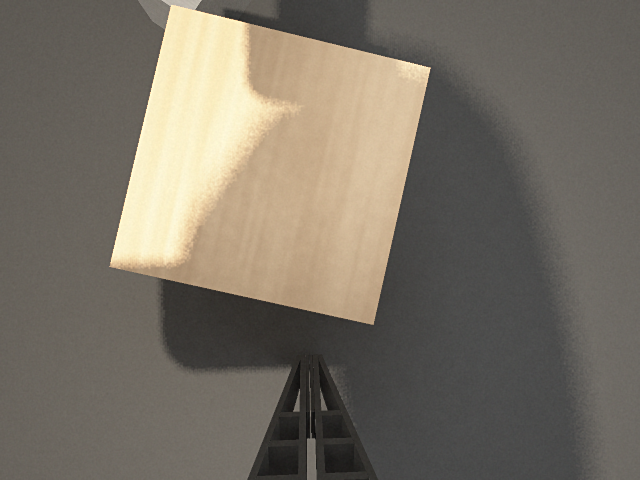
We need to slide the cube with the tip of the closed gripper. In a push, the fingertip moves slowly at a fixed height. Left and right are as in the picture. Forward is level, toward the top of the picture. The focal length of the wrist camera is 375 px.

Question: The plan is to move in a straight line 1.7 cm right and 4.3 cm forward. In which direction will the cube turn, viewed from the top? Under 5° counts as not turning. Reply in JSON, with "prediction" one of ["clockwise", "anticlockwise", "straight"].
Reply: {"prediction": "anticlockwise"}
